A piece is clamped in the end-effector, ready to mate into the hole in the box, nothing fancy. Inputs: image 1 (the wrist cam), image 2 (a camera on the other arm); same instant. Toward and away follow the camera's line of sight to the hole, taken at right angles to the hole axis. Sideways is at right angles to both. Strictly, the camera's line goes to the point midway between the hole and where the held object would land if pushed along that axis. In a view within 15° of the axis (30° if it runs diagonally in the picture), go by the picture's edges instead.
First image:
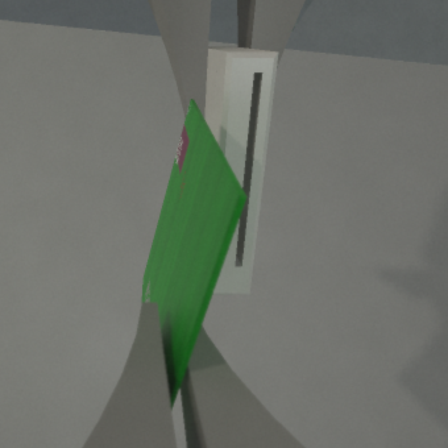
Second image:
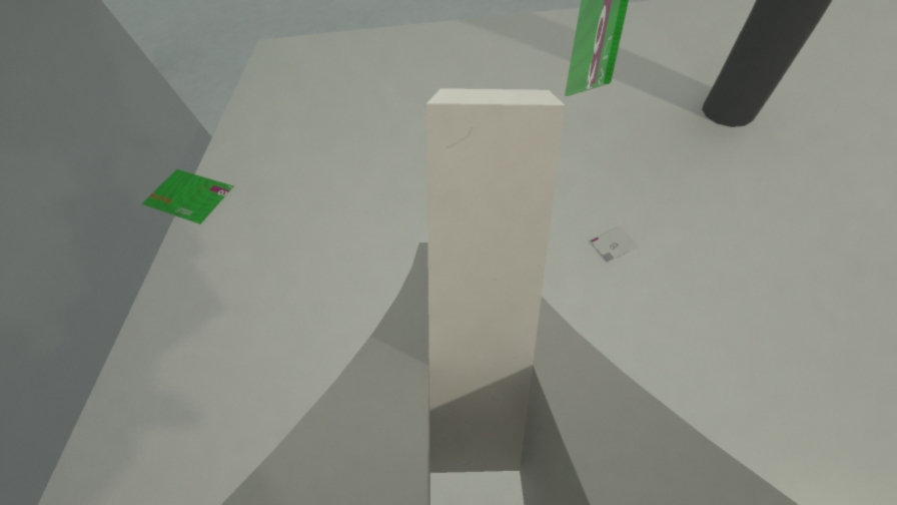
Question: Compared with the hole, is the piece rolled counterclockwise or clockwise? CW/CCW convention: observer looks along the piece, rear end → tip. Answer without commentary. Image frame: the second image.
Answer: Clockwise
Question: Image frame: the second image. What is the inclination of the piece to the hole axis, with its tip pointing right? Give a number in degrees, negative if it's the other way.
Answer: -3
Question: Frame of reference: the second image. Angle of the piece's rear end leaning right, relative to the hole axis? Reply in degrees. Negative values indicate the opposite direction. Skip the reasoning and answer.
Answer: 3
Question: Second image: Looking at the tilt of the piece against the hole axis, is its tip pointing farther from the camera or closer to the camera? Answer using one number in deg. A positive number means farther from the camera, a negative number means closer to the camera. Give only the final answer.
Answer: -1
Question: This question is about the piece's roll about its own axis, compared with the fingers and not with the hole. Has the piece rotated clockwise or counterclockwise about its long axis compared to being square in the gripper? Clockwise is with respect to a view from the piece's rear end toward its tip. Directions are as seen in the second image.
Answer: Clockwise
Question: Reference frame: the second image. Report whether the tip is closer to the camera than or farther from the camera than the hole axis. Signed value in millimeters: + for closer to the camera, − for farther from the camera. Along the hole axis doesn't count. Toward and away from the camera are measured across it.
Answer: -10
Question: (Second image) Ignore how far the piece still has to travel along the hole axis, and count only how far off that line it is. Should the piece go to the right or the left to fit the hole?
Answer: It should go to the left.
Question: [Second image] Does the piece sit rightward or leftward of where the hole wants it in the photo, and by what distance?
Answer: Rightward, 22 mm
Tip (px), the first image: [166, 196]
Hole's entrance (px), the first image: [247, 179]
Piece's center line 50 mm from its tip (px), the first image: [170, 271]
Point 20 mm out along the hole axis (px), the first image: [265, 199]
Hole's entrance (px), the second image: [458, 93]
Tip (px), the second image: [579, 92]
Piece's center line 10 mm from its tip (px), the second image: [590, 32]
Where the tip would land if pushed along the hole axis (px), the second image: [578, 95]
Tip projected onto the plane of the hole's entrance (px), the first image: [166, 196]
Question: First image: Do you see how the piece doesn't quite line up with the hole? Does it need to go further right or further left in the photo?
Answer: It needs to go further right.
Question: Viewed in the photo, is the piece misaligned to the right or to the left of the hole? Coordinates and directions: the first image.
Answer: Left
